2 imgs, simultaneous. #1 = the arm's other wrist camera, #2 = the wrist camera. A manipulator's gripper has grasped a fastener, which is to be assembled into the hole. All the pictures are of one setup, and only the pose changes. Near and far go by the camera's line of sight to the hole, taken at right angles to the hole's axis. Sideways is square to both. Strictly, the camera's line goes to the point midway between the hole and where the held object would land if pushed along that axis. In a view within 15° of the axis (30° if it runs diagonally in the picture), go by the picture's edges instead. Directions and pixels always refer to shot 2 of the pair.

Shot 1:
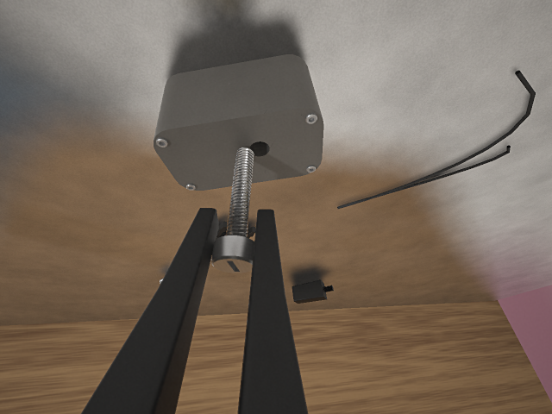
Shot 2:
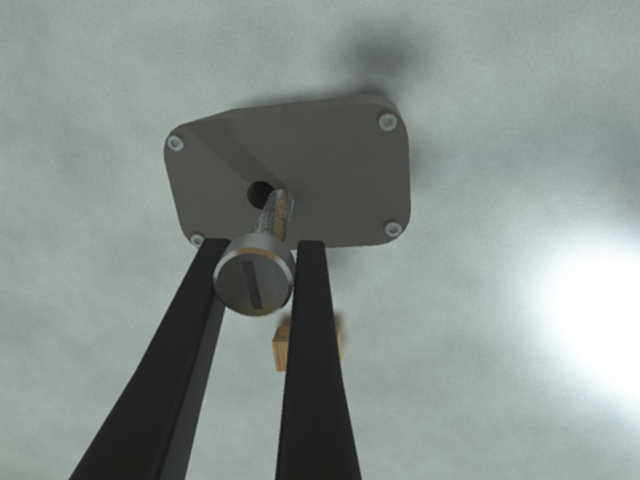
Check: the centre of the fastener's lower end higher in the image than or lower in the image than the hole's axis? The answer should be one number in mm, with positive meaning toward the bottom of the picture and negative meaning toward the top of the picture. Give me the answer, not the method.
0.7

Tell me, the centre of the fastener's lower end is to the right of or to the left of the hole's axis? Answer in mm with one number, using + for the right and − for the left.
6.5

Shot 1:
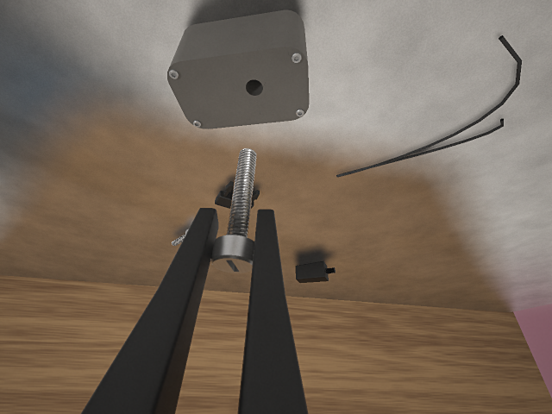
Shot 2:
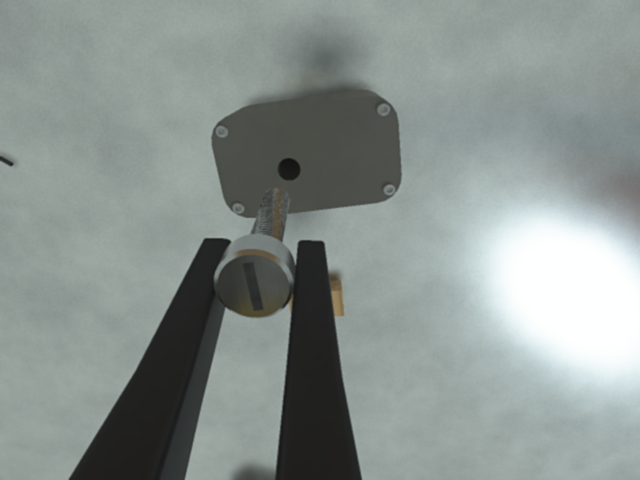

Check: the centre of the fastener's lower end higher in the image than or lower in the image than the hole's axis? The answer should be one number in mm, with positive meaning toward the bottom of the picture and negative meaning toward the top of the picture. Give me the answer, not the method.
-2.0

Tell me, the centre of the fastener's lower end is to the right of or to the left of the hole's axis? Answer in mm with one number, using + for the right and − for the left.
0.2

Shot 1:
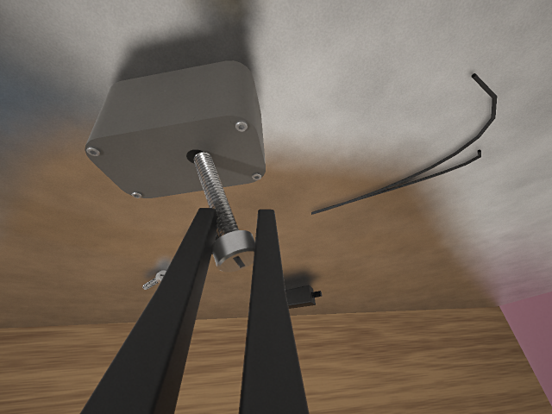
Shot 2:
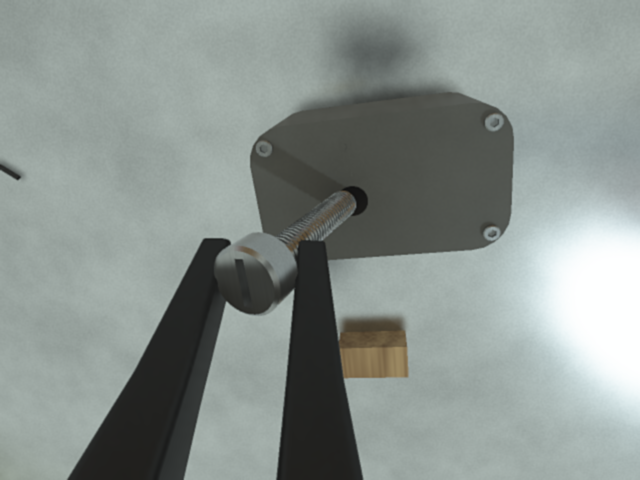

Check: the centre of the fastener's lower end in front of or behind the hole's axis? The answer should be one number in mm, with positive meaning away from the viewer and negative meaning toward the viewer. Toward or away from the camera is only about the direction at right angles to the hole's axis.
0.6

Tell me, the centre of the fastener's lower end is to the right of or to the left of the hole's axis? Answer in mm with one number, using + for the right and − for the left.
-2.4

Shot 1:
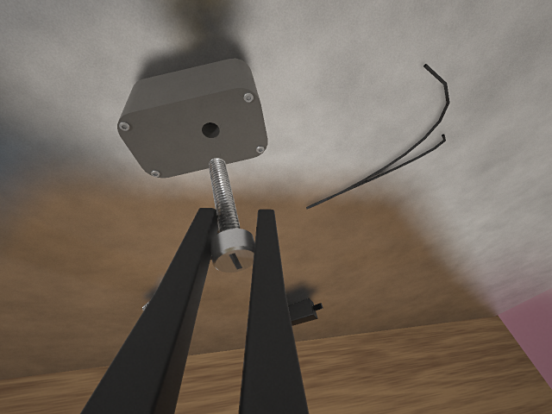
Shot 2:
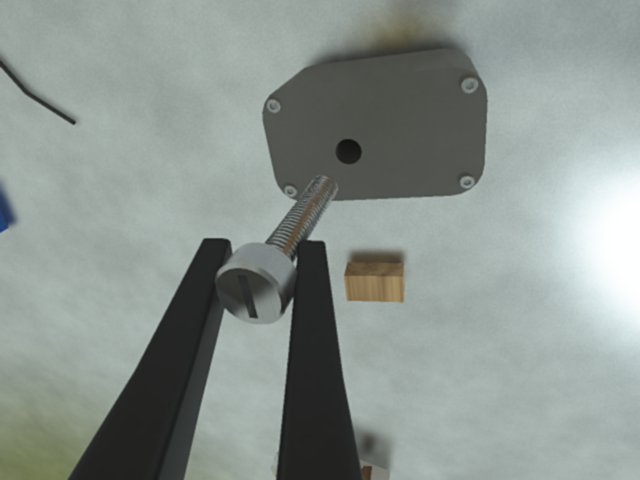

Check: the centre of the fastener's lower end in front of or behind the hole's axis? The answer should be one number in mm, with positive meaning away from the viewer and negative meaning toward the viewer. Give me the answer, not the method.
1.0

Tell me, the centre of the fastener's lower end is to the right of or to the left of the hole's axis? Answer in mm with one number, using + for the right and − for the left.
-2.3

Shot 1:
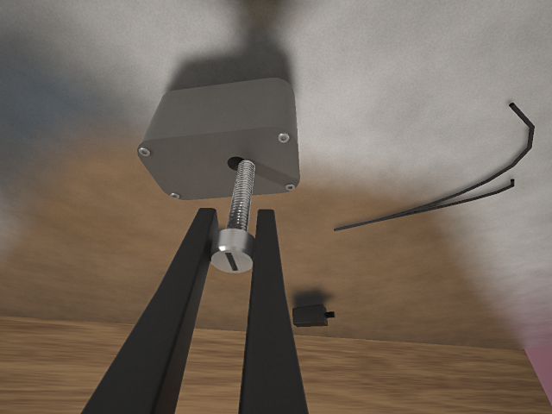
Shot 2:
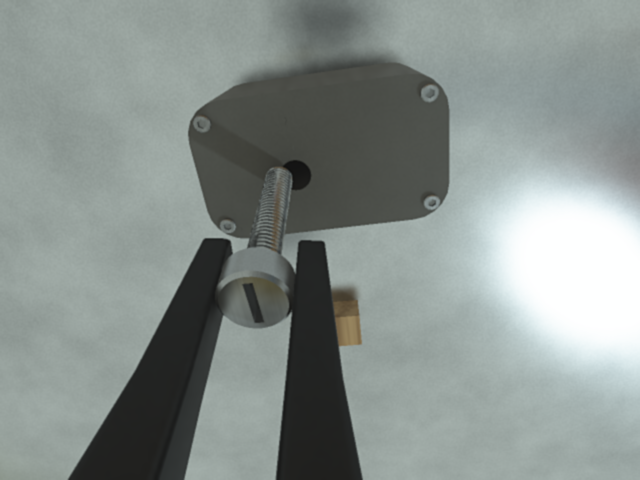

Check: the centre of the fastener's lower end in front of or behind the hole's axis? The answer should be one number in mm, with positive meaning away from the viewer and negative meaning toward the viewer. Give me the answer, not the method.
1.6

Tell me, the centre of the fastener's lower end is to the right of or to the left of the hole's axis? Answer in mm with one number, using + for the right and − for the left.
-4.4

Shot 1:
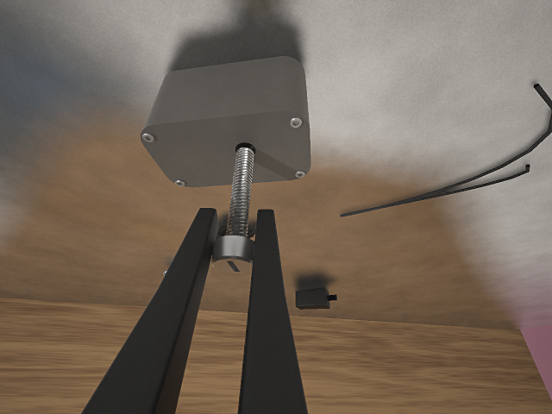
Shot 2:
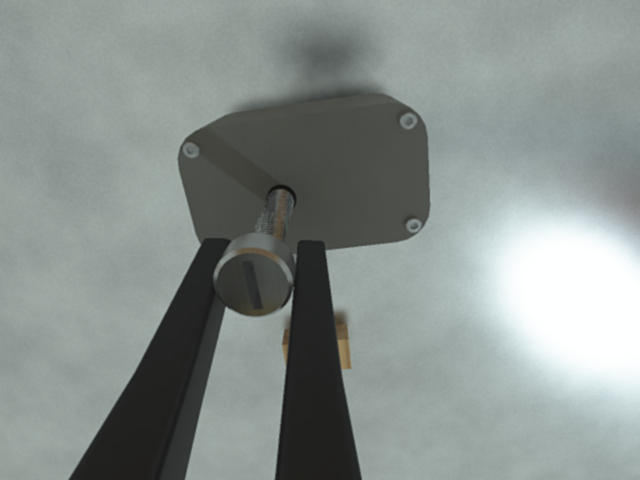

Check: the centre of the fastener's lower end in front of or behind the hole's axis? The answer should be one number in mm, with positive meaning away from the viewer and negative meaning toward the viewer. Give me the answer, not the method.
0.0

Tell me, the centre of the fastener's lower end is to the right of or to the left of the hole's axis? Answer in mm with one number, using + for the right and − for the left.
0.0
